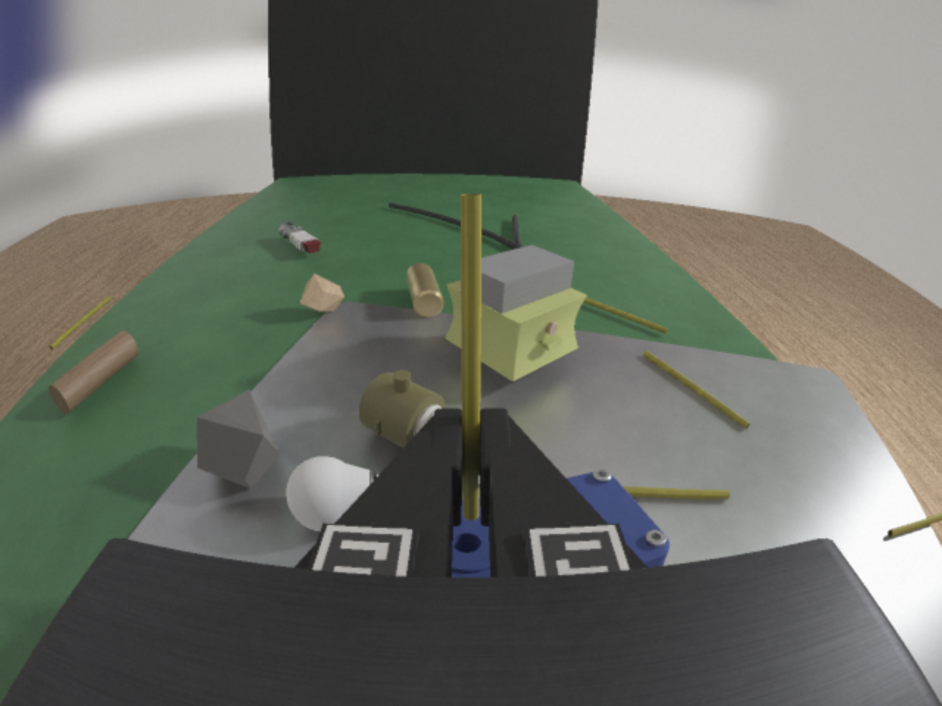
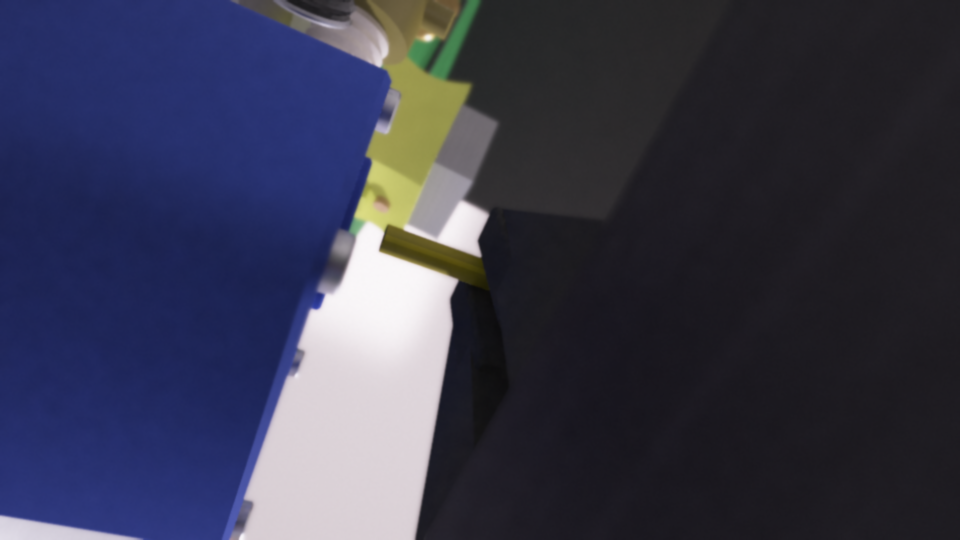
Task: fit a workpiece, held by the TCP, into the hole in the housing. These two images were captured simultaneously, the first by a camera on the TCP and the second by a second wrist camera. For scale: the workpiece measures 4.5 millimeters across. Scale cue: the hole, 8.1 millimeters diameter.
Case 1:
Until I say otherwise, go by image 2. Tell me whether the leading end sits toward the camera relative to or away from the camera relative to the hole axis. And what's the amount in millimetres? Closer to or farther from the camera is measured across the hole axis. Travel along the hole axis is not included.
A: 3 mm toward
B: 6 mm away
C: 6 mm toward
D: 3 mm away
B
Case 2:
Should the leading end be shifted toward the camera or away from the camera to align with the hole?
toward
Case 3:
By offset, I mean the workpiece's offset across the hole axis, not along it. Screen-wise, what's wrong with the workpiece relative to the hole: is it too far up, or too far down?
It's too far up on the screen.
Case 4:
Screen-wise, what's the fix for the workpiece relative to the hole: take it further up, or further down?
Take it further down on the screen.
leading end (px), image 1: (470, 515)
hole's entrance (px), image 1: (466, 542)
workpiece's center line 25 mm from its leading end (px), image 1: (470, 444)
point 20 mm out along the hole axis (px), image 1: (466, 489)
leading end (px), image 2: (383, 237)
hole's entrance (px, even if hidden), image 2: (346, 235)
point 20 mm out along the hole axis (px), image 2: (480, 281)
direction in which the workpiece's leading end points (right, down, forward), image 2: [-0.91, -0.32, -0.27]
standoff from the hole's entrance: 5 mm
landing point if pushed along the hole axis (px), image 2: (349, 226)
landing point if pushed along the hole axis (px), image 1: (470, 528)
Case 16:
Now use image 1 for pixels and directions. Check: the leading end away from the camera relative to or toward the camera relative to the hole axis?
away
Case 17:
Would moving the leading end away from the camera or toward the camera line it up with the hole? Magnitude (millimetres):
6 mm toward
